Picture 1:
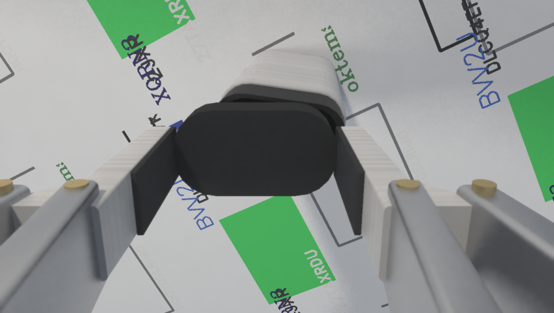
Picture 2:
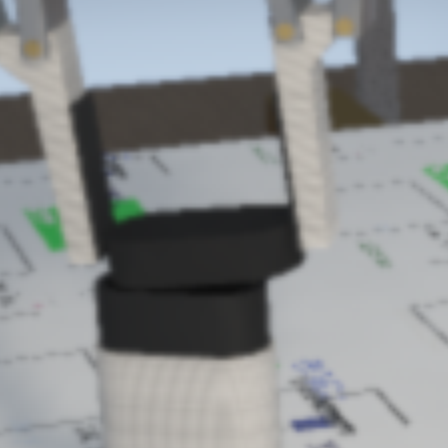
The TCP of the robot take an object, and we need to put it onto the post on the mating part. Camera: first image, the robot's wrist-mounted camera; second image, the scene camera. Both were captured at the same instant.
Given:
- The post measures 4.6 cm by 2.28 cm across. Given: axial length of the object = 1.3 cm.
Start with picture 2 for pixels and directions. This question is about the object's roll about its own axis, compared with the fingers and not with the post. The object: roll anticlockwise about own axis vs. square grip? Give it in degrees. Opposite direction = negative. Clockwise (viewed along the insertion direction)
0

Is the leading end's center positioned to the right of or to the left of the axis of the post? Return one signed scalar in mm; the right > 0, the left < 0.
7.6

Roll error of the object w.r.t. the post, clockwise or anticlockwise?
anticlockwise

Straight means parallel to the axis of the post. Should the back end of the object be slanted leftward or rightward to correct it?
It should be slanted rightward.

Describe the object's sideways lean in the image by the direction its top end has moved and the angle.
Left, 5°

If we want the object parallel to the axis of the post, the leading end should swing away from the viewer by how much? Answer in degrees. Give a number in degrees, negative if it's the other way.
0

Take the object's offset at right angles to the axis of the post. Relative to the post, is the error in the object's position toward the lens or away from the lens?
Away from the lens
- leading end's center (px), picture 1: (256, 142)
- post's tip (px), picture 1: (277, 131)
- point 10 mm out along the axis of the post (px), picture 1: (275, 140)
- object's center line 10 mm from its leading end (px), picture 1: (255, 151)
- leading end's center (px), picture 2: (209, 268)
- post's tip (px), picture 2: (180, 280)
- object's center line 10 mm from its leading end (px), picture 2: (203, 233)
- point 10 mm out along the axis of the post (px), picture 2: (177, 244)
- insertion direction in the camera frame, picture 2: [-0.01, 0.95, 0.32]
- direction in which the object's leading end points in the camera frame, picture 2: [0.07, 0.94, 0.35]
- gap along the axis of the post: 2.4 mm
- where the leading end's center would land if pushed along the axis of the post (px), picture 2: (209, 277)
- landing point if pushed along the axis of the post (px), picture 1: (257, 140)
